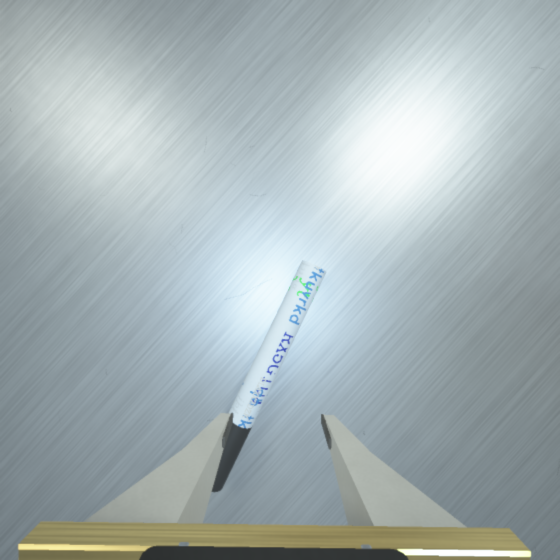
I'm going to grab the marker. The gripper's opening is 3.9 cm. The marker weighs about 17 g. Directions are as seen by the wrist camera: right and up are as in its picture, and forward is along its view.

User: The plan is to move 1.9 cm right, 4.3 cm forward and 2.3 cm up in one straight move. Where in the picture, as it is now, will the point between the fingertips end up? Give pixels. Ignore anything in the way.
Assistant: [309, 344]

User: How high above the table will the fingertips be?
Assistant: 0.7 cm

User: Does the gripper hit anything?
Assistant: Yes.

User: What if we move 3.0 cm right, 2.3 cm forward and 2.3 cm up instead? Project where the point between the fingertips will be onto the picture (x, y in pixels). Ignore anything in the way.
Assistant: [334, 352]

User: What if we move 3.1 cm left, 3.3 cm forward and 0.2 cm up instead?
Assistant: [223, 385]
